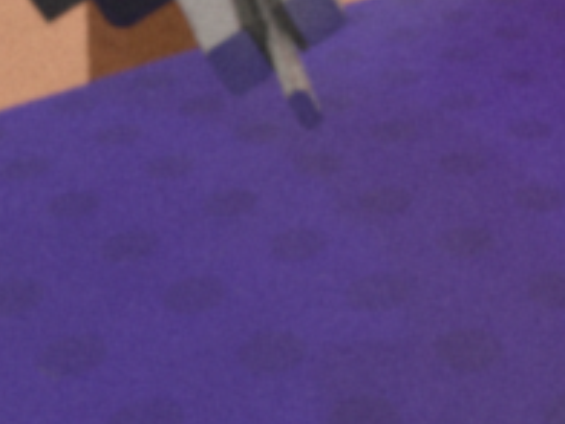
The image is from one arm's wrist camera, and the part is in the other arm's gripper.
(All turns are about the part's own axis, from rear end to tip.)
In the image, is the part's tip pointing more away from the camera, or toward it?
Toward
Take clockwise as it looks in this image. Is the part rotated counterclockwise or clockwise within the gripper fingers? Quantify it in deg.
2° clockwise
